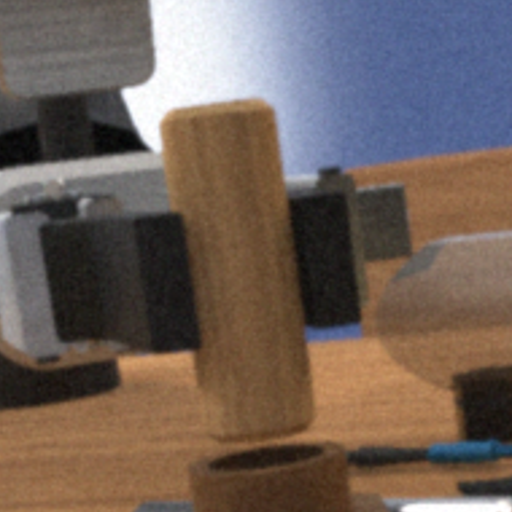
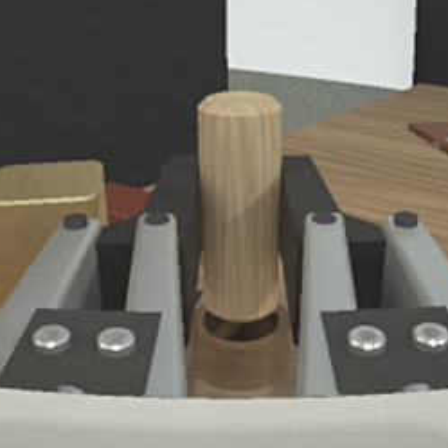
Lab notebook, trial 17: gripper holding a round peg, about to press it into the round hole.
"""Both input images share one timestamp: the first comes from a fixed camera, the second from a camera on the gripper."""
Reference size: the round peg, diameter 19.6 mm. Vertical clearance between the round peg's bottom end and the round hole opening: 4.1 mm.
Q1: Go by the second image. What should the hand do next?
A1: It's lined up and straight, so guide it straight in.
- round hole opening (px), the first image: (266, 457)
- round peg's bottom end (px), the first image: (262, 434)
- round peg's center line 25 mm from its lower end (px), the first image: (241, 291)
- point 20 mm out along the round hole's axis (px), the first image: (249, 343)
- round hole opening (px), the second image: (240, 320)
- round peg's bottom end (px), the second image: (241, 306)
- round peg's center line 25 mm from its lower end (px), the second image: (240, 221)
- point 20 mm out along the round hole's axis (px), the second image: (240, 254)
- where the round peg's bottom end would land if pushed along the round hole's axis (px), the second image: (241, 319)
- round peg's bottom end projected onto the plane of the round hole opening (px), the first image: (265, 457)
